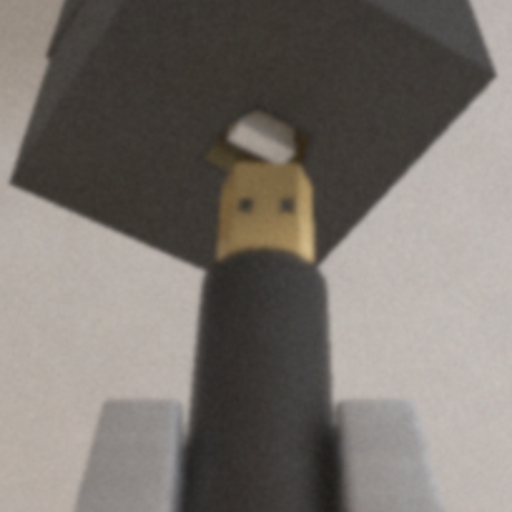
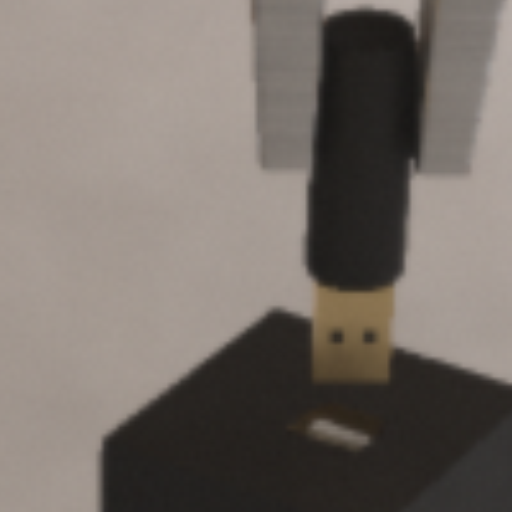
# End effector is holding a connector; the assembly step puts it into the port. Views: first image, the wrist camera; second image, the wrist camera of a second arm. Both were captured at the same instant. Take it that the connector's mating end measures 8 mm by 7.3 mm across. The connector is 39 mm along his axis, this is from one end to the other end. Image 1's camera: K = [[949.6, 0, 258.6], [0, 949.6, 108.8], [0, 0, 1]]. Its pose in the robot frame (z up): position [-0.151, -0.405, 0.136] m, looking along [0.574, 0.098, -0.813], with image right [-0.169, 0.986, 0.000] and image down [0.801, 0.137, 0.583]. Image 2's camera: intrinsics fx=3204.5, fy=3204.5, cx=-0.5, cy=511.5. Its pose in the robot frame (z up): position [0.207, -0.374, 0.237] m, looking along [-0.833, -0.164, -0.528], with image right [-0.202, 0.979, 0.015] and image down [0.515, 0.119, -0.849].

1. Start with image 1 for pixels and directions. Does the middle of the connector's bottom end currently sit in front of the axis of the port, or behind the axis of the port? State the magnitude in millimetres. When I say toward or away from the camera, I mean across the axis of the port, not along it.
0.8 mm in front

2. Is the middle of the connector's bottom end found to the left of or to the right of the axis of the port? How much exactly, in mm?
0.5 mm right

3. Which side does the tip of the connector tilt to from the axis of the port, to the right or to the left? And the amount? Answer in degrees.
1.5° right

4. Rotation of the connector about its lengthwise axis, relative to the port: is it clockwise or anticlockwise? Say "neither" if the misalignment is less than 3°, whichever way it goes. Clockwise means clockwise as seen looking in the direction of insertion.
anticlockwise

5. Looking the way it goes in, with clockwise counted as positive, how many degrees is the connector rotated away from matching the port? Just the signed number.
-32.5

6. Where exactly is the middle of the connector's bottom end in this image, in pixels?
(267, 191)

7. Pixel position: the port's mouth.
(261, 150)

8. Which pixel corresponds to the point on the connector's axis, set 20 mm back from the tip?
(262, 372)

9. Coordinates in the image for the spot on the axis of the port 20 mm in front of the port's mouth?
(262, 302)

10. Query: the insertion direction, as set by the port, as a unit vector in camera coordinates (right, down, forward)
[0.00, -0.58, 0.81]

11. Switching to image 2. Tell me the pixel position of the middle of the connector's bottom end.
(348, 364)

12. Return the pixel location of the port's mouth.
(339, 425)

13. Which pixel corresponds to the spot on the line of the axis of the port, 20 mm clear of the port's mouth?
(353, 260)

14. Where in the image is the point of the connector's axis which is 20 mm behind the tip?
(358, 199)

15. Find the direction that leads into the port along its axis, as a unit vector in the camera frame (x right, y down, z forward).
[-0.02, 0.85, 0.53]

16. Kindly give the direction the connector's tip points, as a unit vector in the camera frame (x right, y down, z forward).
[0.01, 0.83, 0.56]

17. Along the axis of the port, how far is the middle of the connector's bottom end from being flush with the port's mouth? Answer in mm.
7.1 mm

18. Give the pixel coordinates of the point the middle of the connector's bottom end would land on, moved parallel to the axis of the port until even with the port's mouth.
(343, 422)

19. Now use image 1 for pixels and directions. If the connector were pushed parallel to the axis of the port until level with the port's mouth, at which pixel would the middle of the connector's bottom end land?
(266, 144)

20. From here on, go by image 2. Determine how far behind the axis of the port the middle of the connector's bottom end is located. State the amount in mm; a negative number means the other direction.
0.8
